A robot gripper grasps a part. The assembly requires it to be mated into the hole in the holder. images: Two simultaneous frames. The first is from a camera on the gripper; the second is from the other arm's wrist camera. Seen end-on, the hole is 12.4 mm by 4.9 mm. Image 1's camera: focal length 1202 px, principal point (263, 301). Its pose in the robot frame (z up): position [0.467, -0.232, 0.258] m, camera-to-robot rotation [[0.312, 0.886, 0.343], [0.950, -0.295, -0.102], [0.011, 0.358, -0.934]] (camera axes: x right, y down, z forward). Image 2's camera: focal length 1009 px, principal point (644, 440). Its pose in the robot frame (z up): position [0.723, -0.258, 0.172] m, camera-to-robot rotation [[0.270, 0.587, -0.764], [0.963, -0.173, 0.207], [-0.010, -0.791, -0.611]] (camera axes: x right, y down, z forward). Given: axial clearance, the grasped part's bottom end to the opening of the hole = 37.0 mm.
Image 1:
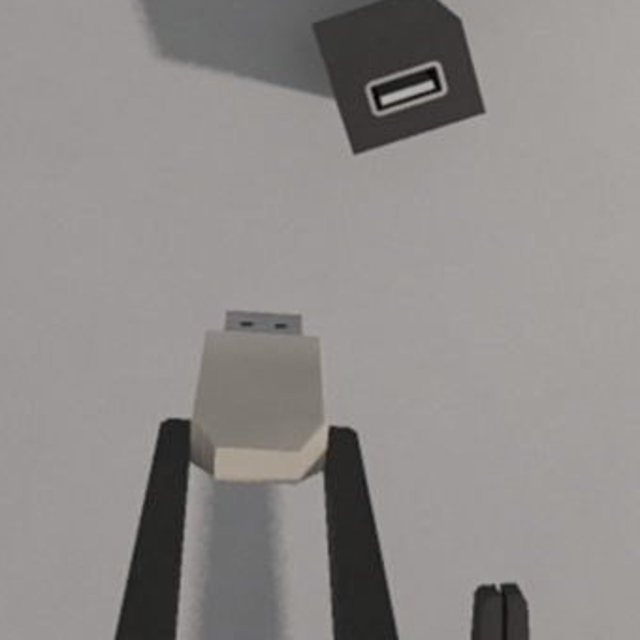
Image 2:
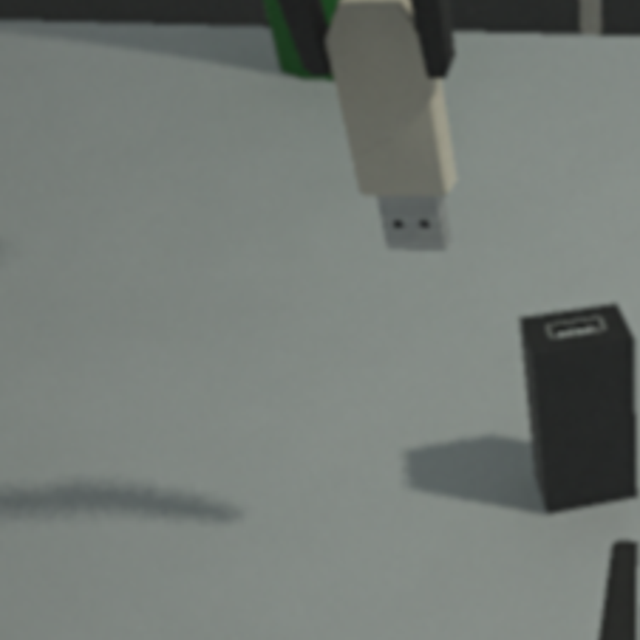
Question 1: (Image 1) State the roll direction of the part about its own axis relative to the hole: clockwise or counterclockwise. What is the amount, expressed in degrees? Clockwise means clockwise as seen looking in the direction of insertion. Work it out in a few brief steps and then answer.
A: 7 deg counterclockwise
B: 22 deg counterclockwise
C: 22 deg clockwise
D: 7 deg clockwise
Across its leading end, its midline runs from (225, 322) to (300, 327)
Matched to the hole, that would run from (227, 335) to (299, 314)
So it's rolled about 22° clockwise
=> C

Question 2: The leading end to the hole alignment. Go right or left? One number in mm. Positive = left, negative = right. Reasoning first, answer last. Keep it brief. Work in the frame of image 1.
Leading end at (263, 324), hole at (406, 88)
Gap along the axis ≈ 37.0 mm
Pushed straight in, it lands at (261, 250)
Its miss has a component of 180.3 px left
Scale that way ≈ 5.46 px/mm
Offset = 180.3 / 5.46 = 33.0 mm
=> -33.0

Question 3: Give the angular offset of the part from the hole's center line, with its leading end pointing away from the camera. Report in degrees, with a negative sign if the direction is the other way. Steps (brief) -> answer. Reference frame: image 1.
Leading end at (263, 324)
30 mm back along its center line: (259, 407)
If it were straight, that would be at (265, 407)
The difference has a component of 1.7 px closer to the camera
At about 6.68 px/mm, that's 1.7 / 6.68 = 0.3 mm
Its back end leans asin(0.3 / 30) = 1° that way, so its leading end points farther from the camera
=> +1

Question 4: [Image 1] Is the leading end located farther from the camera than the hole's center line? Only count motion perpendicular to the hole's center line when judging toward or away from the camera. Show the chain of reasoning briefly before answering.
Image 1: leading end at (263, 324), hole at (406, 88)
Image 2: leading end at (419, 245), hole at (575, 327)
Let g be the gap along the axis, d the offset away from image 1's camera, and s the offset to the right in image 1
s ≈ -33.0 mm
In image 1 it looks 18.8 mm out along the axis: 0.23 g + 0.92 d + 0.32 s = 18.8
In image 2 it looks 17.8 mm out along the axis: 0.86 g - 0.51 d + 0.07 s = 17.8
Solving: g = 36.8 mm, d = 22.7 mm
=> Yes
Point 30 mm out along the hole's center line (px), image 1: (429, 125)
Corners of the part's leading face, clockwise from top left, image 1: (226, 309), (301, 314), (299, 340), (225, 335)
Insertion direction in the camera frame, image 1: [-0.01, -0.36, 0.93]
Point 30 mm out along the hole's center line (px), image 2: (568, 213)
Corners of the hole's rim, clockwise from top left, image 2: (548, 326), (598, 318), (603, 328), (552, 336)
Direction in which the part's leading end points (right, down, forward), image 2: [0.04, 0.79, 0.61]
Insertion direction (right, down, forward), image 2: [0.01, 0.79, 0.61]
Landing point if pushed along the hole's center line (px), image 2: (444, 397)
